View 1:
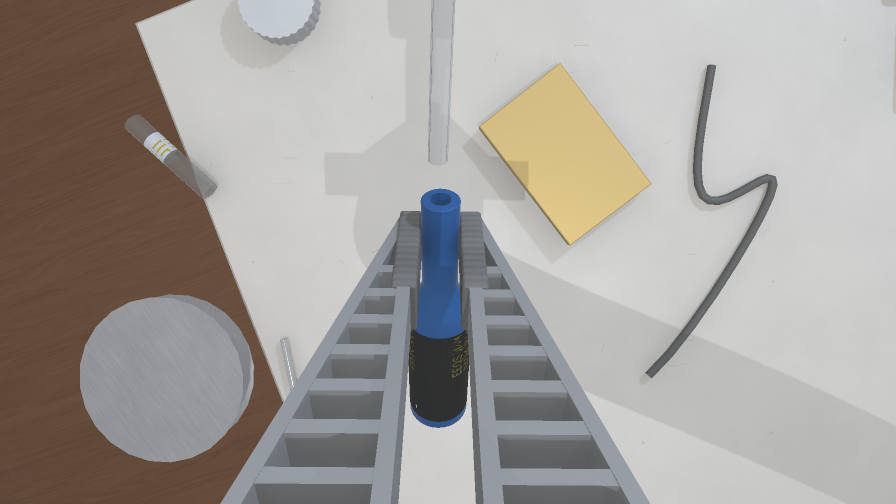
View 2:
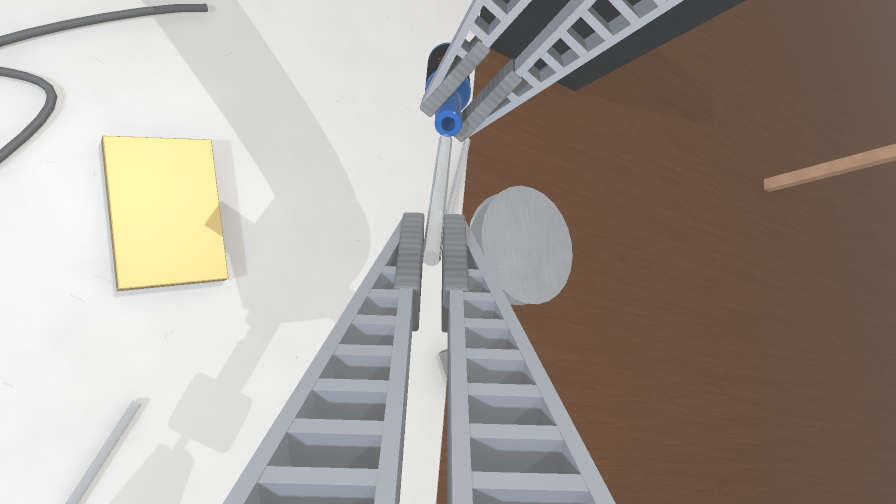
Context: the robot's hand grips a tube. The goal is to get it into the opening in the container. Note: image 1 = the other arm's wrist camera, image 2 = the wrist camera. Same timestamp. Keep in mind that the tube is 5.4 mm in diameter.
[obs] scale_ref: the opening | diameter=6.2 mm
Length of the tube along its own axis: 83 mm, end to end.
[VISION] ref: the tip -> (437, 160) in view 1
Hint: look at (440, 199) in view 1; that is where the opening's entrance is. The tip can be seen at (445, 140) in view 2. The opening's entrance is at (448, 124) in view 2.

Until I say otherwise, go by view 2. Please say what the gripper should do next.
Swing the tube's back end 3° to the right, pivoting on its tip. Move the tube 1.1 mm to the right and 2.8 mm toward the viewer. Then push it straight in.
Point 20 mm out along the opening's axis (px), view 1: (441, 135)
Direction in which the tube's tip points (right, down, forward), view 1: [-0.04, 0.79, 0.61]
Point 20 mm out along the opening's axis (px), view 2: (448, 142)
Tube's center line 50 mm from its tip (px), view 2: (438, 200)
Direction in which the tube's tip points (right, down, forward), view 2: [0.04, -0.55, 0.83]
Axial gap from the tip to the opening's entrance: 10.7 mm
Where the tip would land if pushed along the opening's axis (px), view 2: (445, 130)
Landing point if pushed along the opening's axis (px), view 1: (437, 193)
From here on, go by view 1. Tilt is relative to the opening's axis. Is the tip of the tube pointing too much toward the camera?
Yes
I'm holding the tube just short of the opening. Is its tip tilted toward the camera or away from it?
Toward the camera.
